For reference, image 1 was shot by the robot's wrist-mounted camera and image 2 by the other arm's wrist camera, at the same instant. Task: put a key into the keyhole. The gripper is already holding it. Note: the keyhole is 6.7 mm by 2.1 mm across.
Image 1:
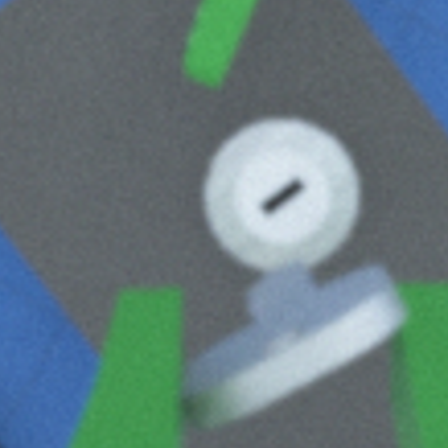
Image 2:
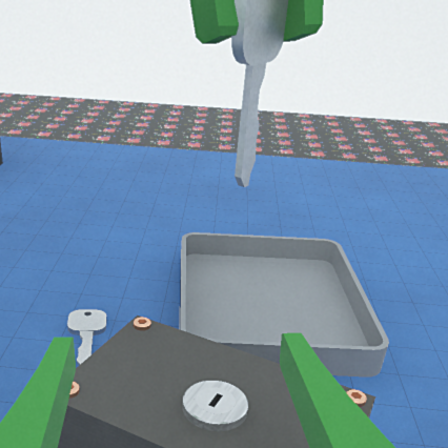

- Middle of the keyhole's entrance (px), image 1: (282, 196)
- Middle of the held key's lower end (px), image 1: (277, 278)
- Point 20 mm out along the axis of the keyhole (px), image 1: (286, 211)
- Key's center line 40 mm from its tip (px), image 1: (290, 349)
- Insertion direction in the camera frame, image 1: [-0.01, -0.10, 0.99]
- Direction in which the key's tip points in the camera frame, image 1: [-0.02, -0.11, 0.99]
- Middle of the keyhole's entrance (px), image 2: (215, 400)
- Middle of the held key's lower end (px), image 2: (243, 185)
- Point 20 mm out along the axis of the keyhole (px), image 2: (221, 348)
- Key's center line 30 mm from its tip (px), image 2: (257, 57)
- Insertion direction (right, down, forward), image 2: [-0.04, 0.84, 0.54]
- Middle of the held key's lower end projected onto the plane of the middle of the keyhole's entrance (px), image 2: (219, 395)
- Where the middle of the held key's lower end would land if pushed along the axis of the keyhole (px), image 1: (265, 209)

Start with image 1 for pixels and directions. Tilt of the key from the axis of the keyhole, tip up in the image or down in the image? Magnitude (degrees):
0 deg

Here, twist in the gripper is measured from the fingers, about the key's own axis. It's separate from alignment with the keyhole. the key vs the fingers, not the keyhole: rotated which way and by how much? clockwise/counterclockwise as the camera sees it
counterclockwise, 28°

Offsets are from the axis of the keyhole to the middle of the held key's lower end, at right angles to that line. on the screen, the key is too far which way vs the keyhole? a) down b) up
a

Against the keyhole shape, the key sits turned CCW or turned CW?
CW

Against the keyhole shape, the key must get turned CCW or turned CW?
CCW

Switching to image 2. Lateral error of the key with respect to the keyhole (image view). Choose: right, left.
Right

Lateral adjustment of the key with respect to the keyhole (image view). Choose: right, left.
Left
